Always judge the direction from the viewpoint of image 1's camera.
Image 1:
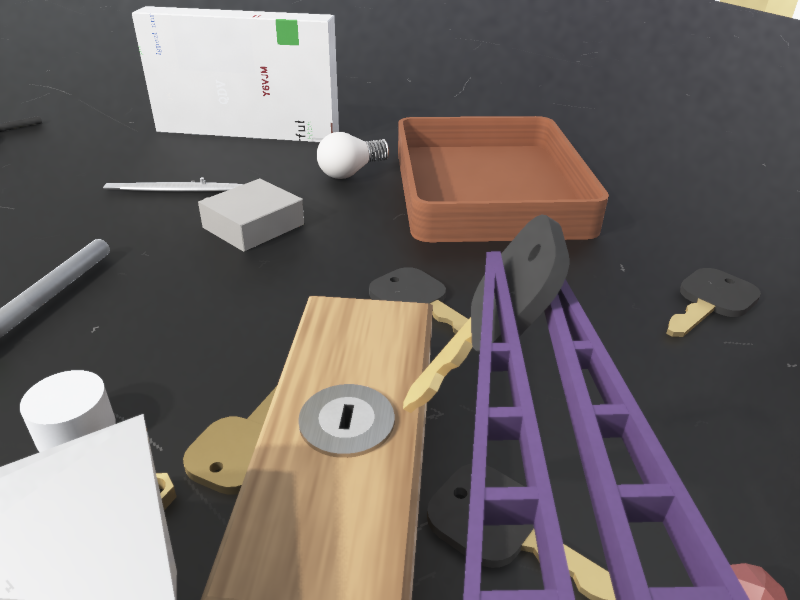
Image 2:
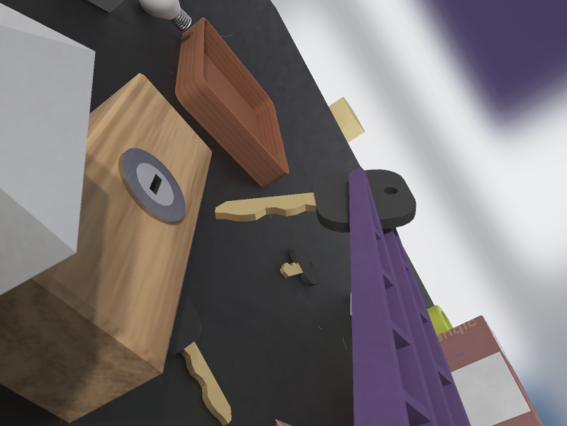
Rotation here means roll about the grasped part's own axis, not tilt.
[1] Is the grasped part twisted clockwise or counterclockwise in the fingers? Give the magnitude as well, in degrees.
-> 6° clockwise
